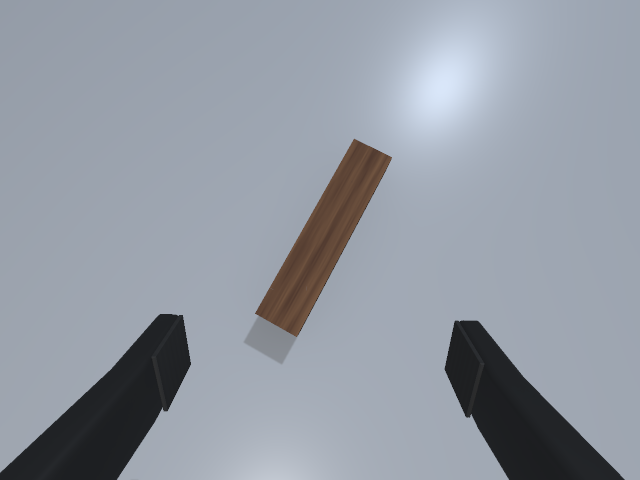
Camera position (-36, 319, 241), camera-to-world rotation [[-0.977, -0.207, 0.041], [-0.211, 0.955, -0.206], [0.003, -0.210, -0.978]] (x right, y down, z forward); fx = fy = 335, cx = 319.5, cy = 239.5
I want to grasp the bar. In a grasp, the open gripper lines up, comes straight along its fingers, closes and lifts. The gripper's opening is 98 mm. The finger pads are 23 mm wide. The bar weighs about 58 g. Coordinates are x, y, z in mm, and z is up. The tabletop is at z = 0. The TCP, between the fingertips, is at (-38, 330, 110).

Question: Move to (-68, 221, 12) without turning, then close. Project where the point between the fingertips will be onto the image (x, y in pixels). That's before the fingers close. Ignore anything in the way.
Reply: (390, 186)

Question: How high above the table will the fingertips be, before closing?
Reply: 12 mm

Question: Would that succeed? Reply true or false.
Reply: false

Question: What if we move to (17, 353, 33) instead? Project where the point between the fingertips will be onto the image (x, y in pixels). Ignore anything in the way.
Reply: (220, 348)

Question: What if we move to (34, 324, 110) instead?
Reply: (138, 285)
